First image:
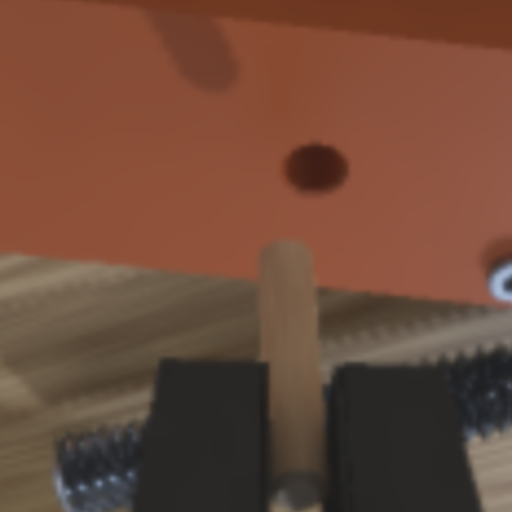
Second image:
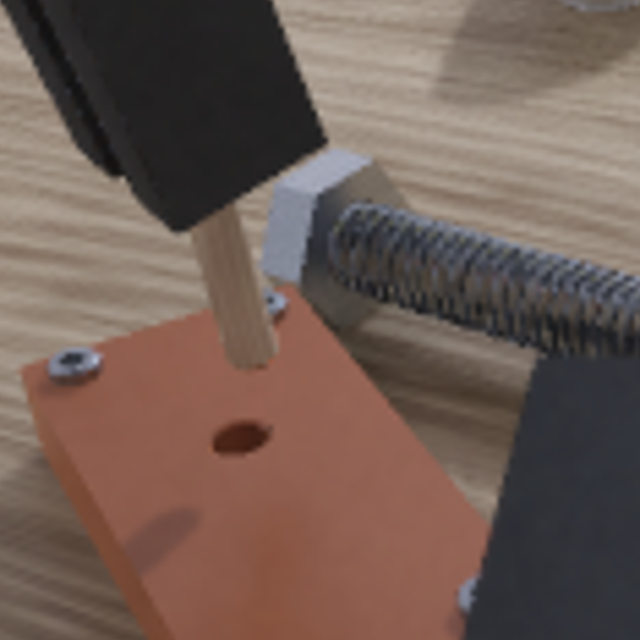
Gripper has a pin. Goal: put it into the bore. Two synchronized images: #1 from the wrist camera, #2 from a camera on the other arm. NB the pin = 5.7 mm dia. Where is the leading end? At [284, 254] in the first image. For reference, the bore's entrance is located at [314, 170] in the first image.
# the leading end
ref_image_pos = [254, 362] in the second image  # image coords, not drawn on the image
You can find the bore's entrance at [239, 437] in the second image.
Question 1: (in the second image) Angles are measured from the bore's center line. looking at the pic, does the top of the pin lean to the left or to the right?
left
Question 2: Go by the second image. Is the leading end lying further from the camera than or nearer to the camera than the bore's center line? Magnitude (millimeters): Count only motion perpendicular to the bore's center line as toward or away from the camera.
nearer, 2 mm
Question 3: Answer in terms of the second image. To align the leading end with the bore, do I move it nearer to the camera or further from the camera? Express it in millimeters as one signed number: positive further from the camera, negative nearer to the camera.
2
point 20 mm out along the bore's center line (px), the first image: [317, 311]
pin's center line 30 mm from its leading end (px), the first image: [297, 477]
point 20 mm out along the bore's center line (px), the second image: [203, 274]
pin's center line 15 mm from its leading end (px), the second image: [219, 236]
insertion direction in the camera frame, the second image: [0.09, 0.79, 0.60]
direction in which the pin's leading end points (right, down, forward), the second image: [0.16, 0.78, 0.60]
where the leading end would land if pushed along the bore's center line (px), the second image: [271, 440]
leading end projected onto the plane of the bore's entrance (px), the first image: [284, 188]
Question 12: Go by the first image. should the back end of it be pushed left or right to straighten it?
left
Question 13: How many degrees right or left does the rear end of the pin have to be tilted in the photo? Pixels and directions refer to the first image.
2° left.
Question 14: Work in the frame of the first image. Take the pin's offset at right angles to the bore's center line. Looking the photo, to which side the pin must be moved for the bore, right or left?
Right
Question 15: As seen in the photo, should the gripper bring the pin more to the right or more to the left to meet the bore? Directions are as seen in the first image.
It should bring it more to the right.
